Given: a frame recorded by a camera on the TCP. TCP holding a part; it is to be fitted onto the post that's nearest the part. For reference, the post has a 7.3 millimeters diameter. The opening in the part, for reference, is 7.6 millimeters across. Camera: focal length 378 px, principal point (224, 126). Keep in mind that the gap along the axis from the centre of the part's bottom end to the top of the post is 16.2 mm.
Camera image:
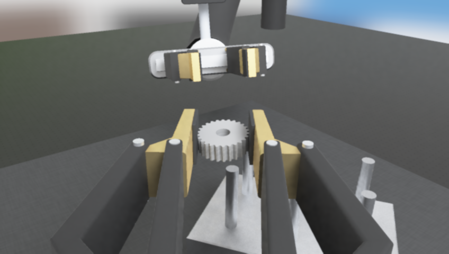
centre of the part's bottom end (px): (223, 146)
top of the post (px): (232, 168)
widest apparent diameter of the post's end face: 13 px
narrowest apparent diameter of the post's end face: 7 px
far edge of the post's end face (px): (232, 165)
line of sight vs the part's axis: 56°
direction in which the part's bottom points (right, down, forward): [0.04, 0.86, 0.51]
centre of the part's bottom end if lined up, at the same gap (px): (233, 143)
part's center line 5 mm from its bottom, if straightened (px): (223, 138)
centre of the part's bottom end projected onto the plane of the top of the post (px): (223, 172)

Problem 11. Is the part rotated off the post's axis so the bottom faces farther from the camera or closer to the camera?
farther

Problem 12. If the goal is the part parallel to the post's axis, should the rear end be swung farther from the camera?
yes

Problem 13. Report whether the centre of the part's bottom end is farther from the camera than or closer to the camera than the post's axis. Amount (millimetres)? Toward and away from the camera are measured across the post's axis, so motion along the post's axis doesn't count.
5 mm closer

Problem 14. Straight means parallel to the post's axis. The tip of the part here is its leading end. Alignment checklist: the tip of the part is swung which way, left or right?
right

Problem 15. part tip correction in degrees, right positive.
-3

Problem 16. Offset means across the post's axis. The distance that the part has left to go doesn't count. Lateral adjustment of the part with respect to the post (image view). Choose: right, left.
Right

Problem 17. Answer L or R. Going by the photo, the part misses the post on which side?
L
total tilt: 6°
